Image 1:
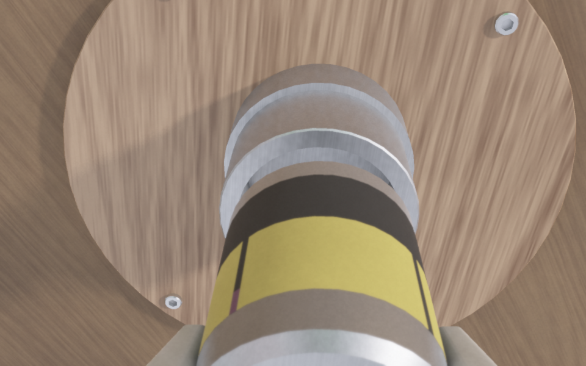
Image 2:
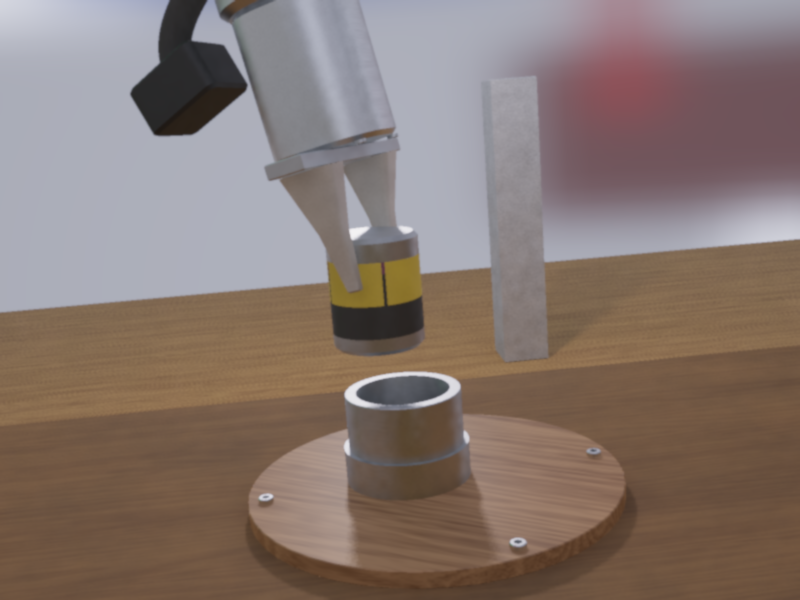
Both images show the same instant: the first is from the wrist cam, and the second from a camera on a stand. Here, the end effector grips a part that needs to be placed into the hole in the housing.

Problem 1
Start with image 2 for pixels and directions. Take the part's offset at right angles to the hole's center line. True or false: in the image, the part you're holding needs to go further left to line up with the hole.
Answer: False
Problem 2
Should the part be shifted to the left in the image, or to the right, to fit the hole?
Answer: It should be shifted to the right.
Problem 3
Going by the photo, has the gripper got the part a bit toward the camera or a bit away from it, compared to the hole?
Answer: A bit away from the camera, 4 mm.
